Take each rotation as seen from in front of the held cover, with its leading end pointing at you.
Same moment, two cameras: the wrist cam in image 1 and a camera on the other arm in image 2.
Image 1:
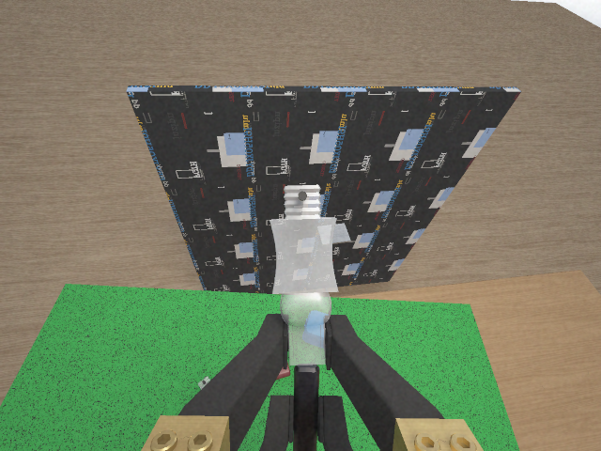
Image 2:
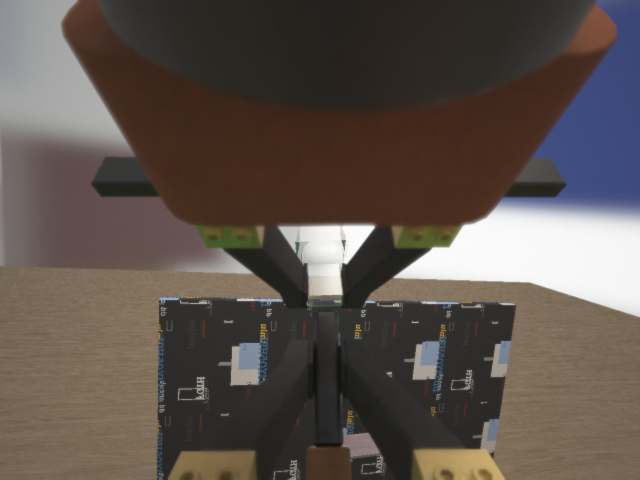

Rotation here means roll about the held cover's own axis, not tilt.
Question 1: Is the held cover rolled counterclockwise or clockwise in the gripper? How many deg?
0 degrees
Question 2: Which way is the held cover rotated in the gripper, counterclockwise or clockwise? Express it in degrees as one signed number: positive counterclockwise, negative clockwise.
0
